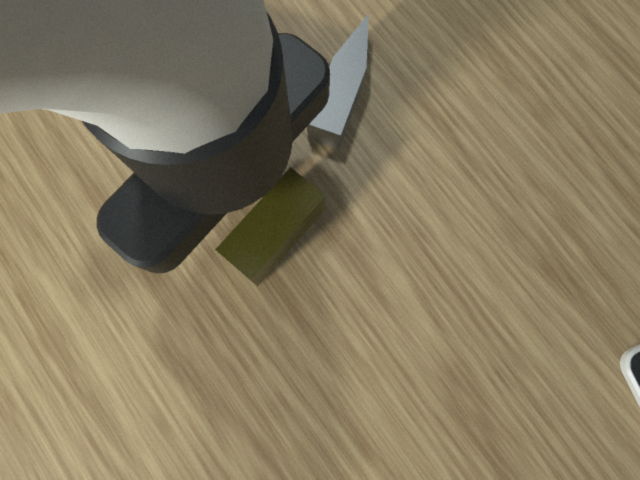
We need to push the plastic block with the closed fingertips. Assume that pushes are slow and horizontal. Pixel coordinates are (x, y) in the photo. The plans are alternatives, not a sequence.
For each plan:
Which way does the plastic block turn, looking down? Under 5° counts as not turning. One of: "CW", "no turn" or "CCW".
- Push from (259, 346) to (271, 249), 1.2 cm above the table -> CW
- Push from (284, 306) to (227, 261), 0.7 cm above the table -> CW
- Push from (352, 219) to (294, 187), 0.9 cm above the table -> CCW
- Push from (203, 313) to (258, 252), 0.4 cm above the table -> no turn
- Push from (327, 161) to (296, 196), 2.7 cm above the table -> no turn
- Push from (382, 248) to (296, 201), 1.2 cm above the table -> CCW
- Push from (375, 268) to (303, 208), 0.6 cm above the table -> CCW
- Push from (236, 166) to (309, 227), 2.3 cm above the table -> CW
